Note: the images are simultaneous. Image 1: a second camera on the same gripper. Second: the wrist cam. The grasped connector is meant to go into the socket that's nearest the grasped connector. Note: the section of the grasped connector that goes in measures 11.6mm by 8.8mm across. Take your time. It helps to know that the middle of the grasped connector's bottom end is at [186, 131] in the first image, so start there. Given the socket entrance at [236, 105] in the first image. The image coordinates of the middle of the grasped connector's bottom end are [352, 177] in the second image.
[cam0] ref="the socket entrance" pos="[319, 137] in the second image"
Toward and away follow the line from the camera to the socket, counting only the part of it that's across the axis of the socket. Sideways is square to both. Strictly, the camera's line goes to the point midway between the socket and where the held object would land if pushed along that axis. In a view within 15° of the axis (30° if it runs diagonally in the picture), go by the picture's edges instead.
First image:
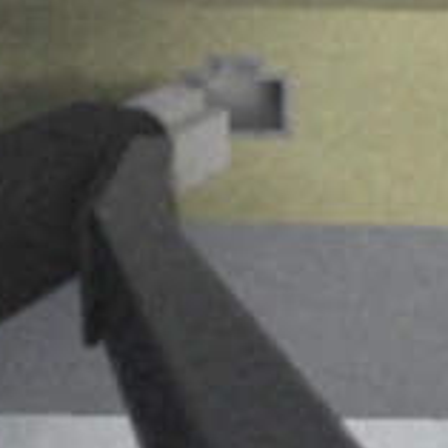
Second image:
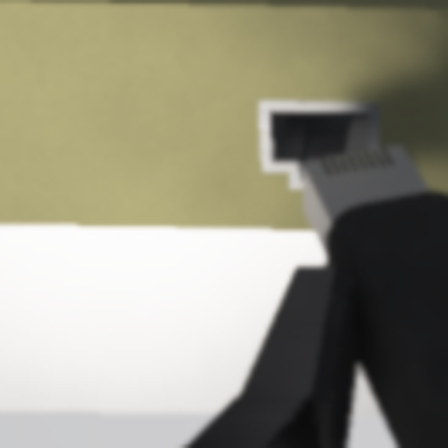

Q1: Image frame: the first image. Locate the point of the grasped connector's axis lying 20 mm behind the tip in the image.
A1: [89, 178]
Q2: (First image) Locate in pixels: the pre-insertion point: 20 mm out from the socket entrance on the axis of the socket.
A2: [214, 171]
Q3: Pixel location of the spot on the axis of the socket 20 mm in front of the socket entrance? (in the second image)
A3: [299, 212]
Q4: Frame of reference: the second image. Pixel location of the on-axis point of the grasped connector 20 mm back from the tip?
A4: [408, 278]
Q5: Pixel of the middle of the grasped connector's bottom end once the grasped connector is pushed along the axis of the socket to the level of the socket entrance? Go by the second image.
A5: [358, 142]
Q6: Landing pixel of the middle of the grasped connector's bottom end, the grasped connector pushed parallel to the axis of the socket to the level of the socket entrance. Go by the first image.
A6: [199, 101]
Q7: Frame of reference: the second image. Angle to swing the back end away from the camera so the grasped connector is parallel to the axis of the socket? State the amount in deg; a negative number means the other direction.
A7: -2
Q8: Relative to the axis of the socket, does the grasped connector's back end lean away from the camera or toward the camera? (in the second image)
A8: Away
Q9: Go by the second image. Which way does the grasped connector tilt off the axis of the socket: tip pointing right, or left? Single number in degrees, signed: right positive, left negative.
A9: -22
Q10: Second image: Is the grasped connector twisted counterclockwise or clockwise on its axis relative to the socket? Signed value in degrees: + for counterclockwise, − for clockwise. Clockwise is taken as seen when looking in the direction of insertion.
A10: 1
